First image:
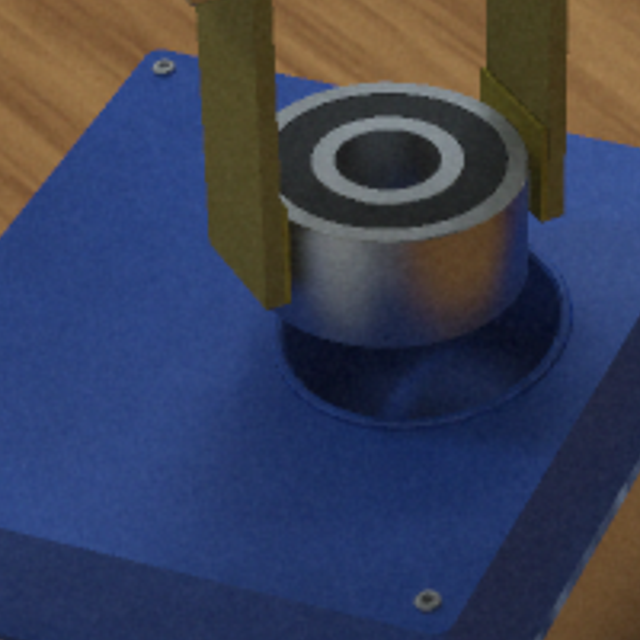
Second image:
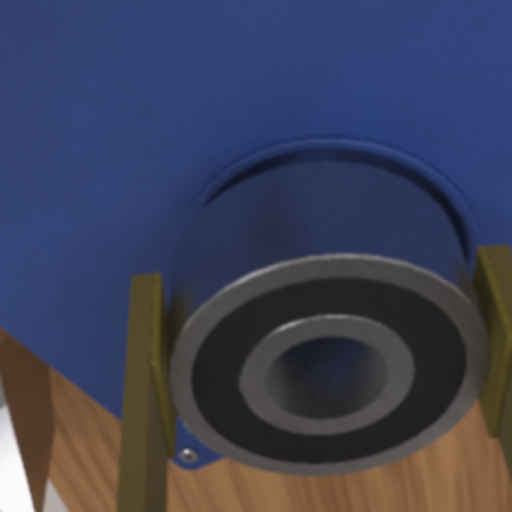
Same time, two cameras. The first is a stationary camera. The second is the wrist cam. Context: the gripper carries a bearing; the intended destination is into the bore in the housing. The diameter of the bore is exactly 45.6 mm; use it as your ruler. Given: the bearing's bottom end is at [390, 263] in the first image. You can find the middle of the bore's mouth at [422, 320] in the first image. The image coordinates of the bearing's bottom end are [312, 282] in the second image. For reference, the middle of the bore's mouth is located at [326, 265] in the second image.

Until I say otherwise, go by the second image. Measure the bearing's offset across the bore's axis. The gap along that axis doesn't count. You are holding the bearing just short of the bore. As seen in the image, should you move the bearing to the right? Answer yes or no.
Yes

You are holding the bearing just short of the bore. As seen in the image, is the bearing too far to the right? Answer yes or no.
No

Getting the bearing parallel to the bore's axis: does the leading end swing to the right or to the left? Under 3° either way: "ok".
right

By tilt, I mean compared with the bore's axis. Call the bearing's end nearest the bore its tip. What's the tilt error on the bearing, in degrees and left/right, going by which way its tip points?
9° left

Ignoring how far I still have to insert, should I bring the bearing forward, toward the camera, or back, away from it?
I should bring it back.

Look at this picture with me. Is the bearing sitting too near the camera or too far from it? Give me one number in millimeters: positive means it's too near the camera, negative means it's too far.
+5 mm

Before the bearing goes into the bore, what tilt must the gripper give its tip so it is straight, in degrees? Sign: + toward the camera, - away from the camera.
+2°

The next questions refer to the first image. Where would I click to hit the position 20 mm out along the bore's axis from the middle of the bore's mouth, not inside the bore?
[405, 229]

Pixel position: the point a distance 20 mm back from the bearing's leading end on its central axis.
[388, 163]

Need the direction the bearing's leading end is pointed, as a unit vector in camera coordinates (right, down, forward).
[-0.08, 0.79, 0.61]

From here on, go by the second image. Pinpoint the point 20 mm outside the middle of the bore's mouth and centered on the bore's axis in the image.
[320, 351]

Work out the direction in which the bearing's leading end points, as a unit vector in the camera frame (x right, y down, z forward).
[0.02, -0.70, 0.71]

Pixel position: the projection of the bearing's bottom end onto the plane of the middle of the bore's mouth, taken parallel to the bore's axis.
[316, 241]

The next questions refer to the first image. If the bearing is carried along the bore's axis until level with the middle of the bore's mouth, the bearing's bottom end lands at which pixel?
[398, 307]

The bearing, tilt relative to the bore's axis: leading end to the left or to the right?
left

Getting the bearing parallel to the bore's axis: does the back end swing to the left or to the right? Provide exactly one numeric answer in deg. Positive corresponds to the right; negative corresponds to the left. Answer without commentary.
-8
